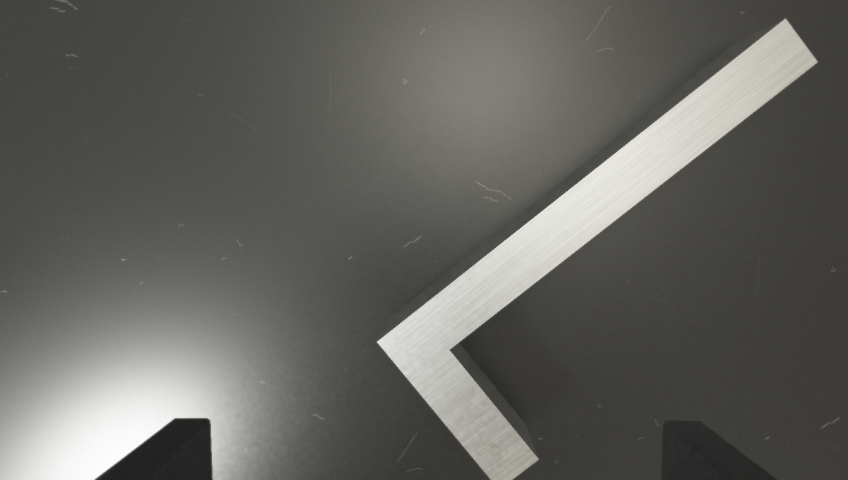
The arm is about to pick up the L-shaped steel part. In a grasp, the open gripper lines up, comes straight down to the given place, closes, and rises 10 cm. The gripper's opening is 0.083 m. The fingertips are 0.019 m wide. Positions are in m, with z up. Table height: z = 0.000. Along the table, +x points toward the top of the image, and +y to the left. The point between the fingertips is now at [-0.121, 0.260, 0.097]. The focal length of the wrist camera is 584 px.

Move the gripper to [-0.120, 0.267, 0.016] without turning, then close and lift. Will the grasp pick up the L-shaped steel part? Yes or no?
Yes

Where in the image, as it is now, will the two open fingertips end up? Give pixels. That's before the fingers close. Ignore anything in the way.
[284, 346] and [541, 347]

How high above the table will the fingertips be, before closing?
0.016 m

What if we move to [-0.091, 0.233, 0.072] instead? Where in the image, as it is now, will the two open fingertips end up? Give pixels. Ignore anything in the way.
[370, 289] and [745, 289]

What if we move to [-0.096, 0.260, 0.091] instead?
[221, 328] and [652, 329]
